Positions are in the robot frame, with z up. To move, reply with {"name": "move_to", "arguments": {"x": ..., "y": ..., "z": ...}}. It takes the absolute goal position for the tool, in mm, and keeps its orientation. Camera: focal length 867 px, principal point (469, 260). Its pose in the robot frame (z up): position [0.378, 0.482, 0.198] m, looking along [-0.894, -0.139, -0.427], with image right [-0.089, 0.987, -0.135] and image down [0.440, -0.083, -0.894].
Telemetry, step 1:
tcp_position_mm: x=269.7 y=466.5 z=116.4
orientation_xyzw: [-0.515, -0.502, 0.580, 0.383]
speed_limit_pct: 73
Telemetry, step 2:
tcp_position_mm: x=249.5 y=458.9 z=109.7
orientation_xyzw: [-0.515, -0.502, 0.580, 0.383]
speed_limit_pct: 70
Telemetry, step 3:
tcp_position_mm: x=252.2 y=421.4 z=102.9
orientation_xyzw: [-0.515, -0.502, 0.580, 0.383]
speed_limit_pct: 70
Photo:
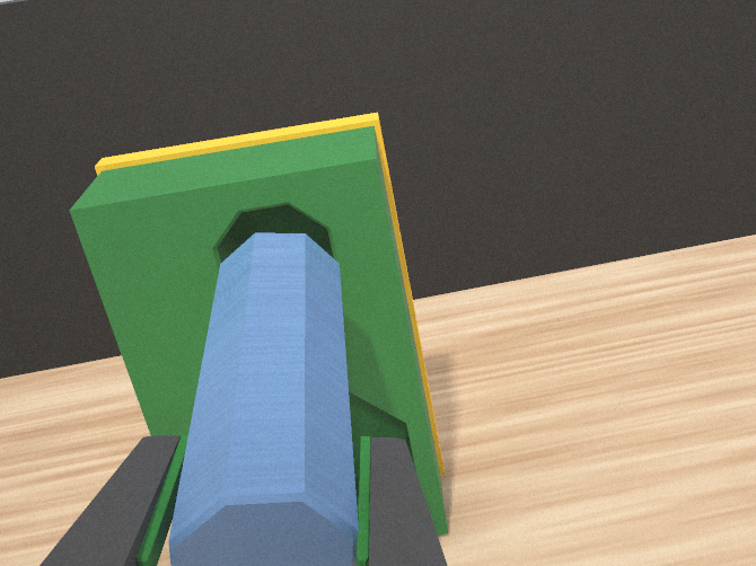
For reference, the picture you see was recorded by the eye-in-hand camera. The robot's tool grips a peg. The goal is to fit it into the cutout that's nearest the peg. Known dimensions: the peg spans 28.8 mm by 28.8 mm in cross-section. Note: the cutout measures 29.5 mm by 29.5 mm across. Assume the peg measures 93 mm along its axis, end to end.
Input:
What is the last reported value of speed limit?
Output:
70%
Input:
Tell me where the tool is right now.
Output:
x=252.2 y=421.4 z=102.9
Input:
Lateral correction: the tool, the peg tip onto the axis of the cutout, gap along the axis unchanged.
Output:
{"name": "move_to", "arguments": {"x": 252.7, "y": 419.1, "z": 102.5}}
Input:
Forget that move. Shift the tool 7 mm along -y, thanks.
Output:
{"name": "move_to", "arguments": {"x": 252.2, "y": 414.4, "z": 102.9}}
